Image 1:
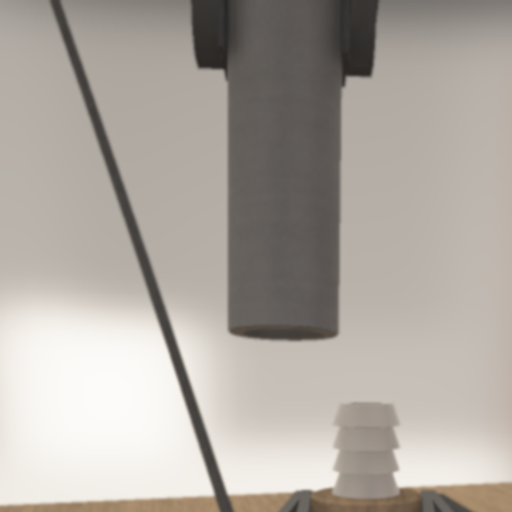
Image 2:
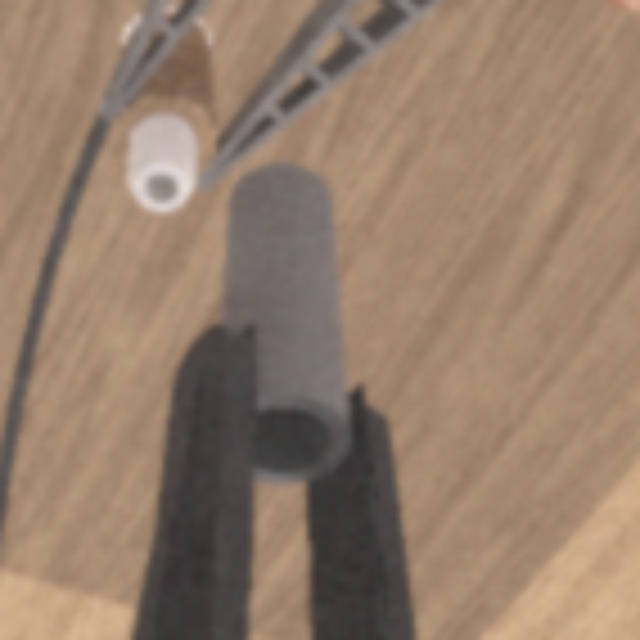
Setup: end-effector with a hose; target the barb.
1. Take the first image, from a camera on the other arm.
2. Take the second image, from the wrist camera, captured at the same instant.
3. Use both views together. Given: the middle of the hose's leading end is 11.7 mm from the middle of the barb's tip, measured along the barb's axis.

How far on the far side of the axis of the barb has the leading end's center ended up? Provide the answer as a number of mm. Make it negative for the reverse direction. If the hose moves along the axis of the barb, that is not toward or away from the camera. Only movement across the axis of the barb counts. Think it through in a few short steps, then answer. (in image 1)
Image 1: leading end at [283, 334], barb at [366, 403]
Image 2: leading end at [280, 205], barb at [161, 188]
Let g be the gap along the axis, d the offset away from image 1's camera, and s the offset to the right in image 1
s ≈ -14.1 mm
In image 1 it looks 10.9 mm out along the axis: 1.0 g + 0.05 d = 10.9
In image 2 it looks 2.3 mm out along the axis: 0.52 g + 0.71 d - 0.49 s = 2.3
Solving: g = 11.7 mm, d = -15.0 mm
=> -15.0

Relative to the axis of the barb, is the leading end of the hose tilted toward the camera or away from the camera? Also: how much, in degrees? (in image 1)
toward, 6°
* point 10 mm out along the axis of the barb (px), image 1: [366, 347]
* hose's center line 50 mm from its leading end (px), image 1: [285, 9]
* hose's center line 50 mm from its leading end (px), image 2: [282, 426]
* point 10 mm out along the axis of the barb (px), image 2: [160, 218]
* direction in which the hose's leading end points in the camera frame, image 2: [-0.01, -0.52, 0.86]
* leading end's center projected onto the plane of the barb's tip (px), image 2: [275, 171]
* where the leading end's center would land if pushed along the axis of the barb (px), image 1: [284, 407]

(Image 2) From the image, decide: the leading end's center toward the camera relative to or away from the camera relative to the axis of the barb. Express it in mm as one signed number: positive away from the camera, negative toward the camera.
-2.3
